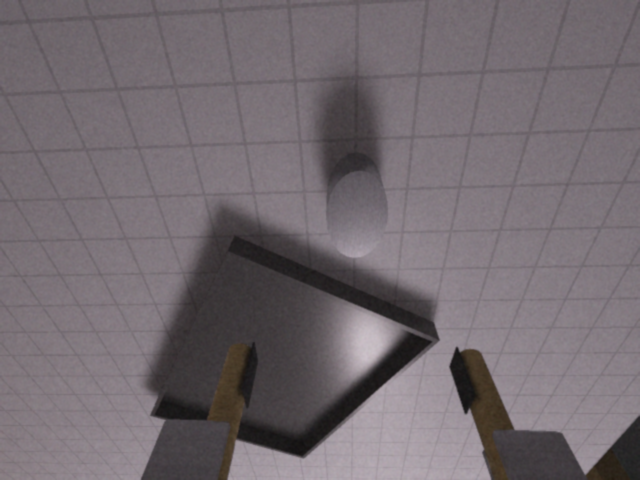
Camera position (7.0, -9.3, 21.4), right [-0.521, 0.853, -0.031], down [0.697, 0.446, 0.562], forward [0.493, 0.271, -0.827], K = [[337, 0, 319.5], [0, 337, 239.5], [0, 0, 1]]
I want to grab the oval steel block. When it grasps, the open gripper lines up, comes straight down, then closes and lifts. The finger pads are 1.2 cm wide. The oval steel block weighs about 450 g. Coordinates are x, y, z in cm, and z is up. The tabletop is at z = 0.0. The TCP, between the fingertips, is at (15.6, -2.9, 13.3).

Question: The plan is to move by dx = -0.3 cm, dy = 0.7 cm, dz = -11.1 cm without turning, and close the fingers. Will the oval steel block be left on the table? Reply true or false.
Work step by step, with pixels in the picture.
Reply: Open fingertips: (300, 212) and (413, 214)
Their height above the table: 2.2 cm
Way in: clear.
The fingers overlap it by 0.9 cm from their tips.
Width at the pads: 3.8 cm
Once gripped, the pads press on it head-on.
Weight: about 450 g
Center of mass: (355, 206), 0.2 cm horizontally from the middle of where it's gripped
The pads can hold that.
Answer: false
